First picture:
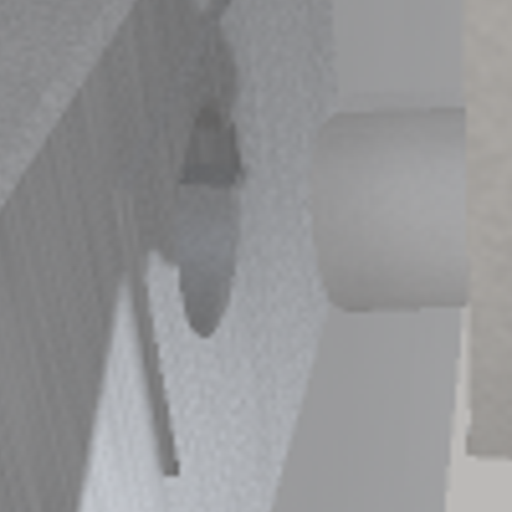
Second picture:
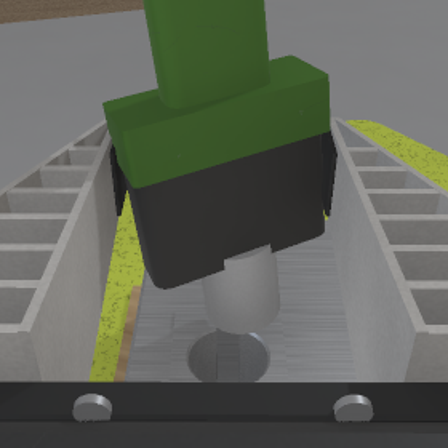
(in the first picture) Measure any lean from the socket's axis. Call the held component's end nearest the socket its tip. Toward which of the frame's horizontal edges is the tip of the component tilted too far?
Toward the bottom edge

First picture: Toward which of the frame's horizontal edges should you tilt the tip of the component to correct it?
Toward the top edge

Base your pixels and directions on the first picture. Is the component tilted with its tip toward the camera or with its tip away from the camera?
It's tilted 4° with its tip away from the camera.

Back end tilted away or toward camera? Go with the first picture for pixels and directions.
toward

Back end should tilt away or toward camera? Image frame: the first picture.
away

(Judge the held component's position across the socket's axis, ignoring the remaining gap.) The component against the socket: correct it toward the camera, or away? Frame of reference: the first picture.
toward the camera

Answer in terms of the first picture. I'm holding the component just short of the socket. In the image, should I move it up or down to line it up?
down

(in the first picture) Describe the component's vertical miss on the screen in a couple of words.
Too far up
